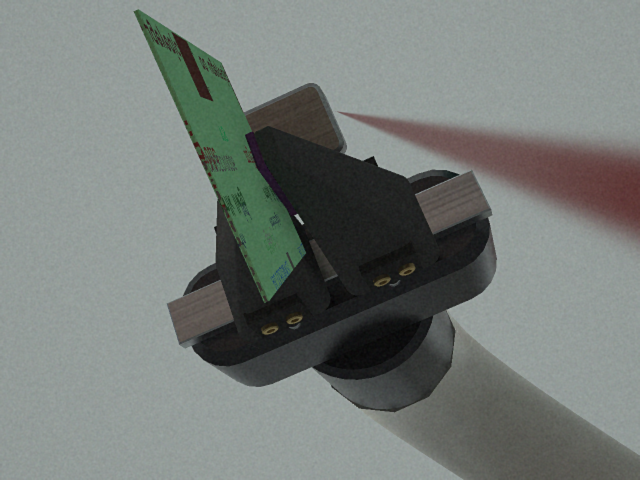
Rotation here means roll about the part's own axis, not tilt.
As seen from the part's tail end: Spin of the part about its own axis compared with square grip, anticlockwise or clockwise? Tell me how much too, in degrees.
0°
